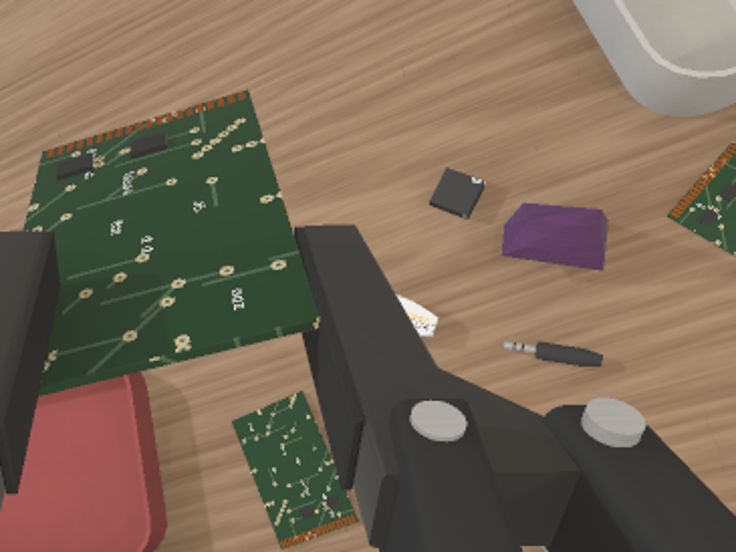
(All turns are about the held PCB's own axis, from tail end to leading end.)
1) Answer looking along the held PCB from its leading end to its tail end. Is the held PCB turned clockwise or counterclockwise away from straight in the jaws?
Clockwise
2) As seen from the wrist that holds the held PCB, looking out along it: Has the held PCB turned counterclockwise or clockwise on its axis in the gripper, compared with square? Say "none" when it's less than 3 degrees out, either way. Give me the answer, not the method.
Counterclockwise
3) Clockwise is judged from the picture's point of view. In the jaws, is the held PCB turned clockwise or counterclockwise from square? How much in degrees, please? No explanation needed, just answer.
16 degrees counterclockwise
